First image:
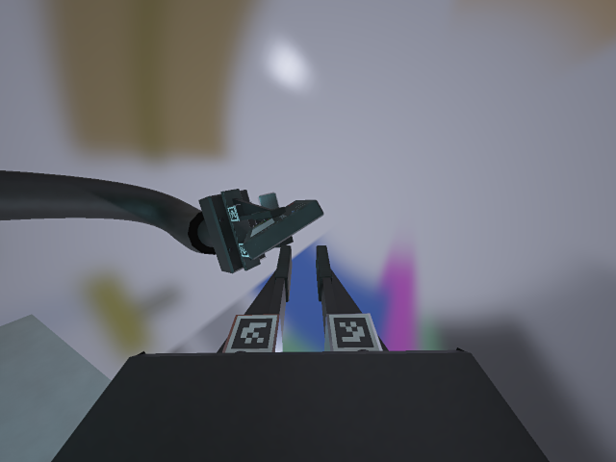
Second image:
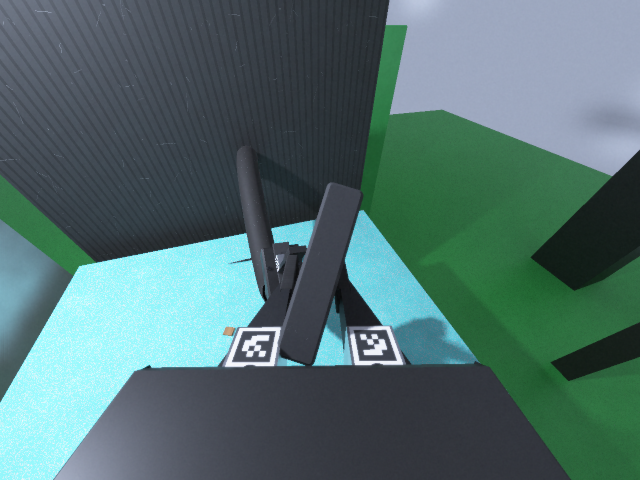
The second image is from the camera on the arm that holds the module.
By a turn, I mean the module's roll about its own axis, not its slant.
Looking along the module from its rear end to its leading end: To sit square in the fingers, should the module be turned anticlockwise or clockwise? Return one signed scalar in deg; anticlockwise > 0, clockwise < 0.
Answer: 18
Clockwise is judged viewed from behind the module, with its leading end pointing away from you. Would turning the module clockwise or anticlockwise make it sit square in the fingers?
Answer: anticlockwise
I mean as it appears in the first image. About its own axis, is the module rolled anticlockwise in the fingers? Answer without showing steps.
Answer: yes
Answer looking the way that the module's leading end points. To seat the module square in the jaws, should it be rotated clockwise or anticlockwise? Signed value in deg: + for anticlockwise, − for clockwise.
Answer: 18
